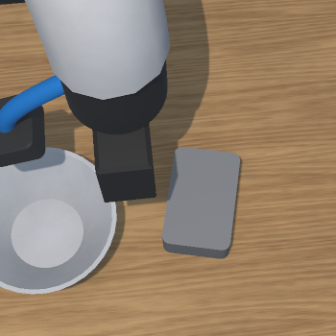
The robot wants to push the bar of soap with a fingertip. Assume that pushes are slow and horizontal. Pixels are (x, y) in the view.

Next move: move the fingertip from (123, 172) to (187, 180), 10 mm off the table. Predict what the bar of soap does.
It slides, and turns clockwise by about 15° (seen from above).
